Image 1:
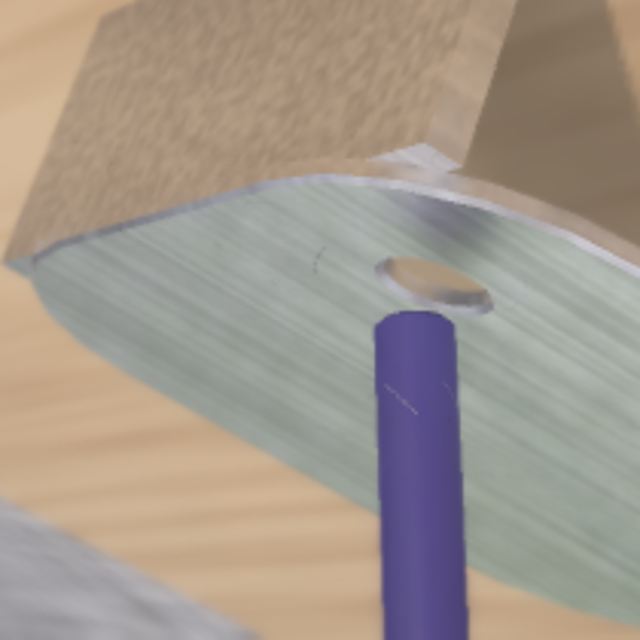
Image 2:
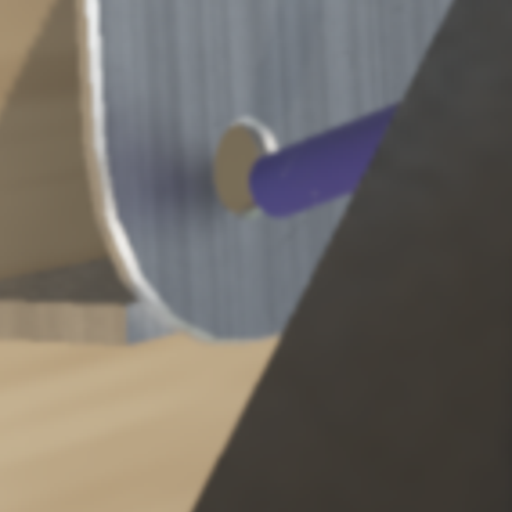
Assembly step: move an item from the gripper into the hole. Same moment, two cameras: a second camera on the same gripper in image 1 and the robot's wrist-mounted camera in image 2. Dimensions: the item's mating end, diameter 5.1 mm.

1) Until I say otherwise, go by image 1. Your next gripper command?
Swing the item's tail end 18.8° left, pivoting on its tip. Shift the item 1.7 mm away from the camera. Then slide it straight in.
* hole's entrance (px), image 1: (434, 287)
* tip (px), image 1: (414, 322)
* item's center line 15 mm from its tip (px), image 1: (423, 559)
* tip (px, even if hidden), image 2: (272, 187)
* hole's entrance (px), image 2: (246, 168)
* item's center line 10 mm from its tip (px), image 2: (354, 155)
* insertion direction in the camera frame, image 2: [-0.85, 0.05, 0.52]
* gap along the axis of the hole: 3.4 mm
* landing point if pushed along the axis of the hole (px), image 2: (238, 187)
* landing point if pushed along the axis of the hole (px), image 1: (429, 274)

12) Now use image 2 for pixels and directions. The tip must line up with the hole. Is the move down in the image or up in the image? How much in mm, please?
up, 1.5 mm

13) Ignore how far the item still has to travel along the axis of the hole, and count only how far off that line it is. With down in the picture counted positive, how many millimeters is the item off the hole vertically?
1.5 mm
